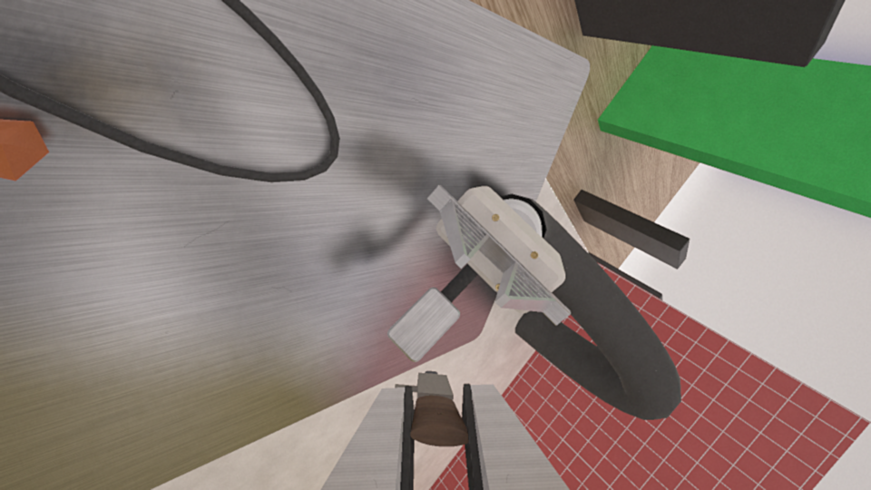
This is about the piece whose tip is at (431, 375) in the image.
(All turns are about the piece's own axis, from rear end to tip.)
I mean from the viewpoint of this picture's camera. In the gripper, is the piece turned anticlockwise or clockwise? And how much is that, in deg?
7° clockwise
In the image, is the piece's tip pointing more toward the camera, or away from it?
away
